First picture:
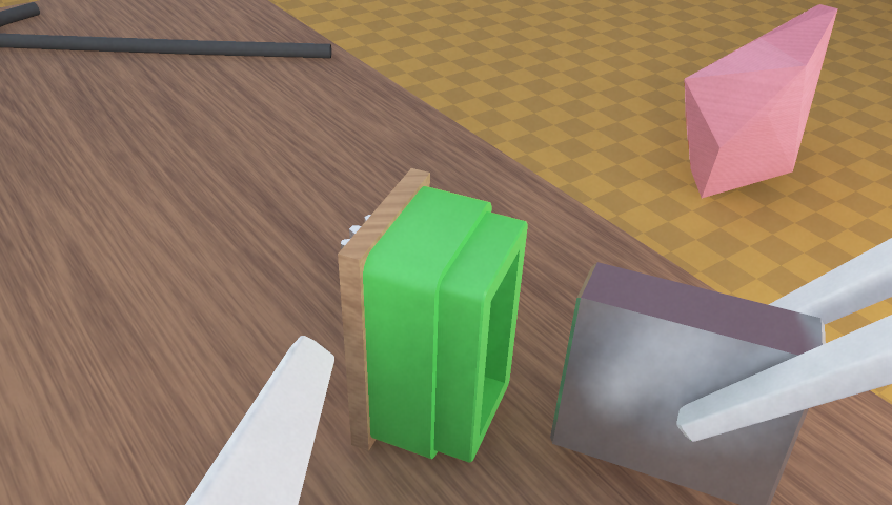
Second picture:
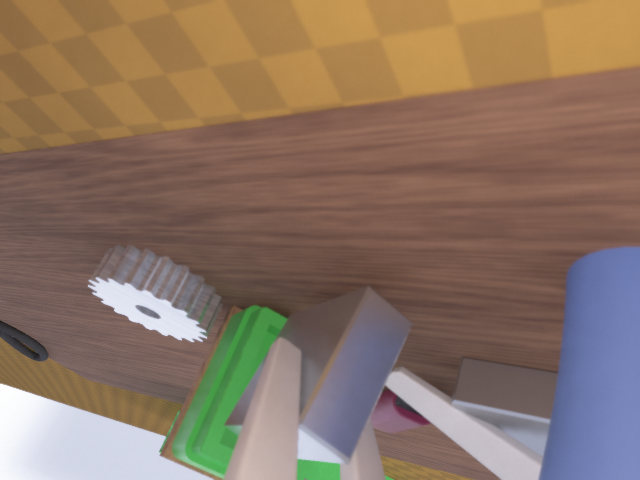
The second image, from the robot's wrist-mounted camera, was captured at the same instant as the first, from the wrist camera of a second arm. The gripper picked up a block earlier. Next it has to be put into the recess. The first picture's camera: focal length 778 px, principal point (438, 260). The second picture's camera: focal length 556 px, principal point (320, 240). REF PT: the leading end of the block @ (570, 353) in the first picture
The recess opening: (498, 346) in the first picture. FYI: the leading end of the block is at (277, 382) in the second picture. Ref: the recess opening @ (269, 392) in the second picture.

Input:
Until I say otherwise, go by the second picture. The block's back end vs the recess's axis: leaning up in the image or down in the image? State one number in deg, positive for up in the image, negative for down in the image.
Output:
0
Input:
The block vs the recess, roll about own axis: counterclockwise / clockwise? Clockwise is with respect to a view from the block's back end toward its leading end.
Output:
clockwise
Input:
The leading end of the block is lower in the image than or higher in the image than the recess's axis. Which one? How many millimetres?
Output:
higher, 3 mm
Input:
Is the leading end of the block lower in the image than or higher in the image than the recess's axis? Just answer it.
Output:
higher
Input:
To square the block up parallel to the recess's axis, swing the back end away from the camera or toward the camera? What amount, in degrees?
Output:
away, 1°
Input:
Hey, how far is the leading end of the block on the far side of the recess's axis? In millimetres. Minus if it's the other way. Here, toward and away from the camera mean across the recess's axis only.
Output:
-4
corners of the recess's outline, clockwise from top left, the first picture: (519, 249), (504, 382), (479, 436), (491, 300)
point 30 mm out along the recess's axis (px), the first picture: (637, 388)
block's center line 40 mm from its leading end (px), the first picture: (765, 409)
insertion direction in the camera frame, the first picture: [-0.92, -0.26, 0.29]
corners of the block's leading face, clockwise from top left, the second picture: (289, 319), (322, 344), (264, 450), (226, 424)
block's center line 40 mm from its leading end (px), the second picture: (348, 371)
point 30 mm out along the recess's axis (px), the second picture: (314, 386)
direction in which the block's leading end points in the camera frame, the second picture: [-0.49, 0.28, 0.83]
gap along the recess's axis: 15 mm
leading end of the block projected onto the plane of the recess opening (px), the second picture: (257, 385)
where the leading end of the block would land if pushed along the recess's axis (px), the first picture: (505, 334)
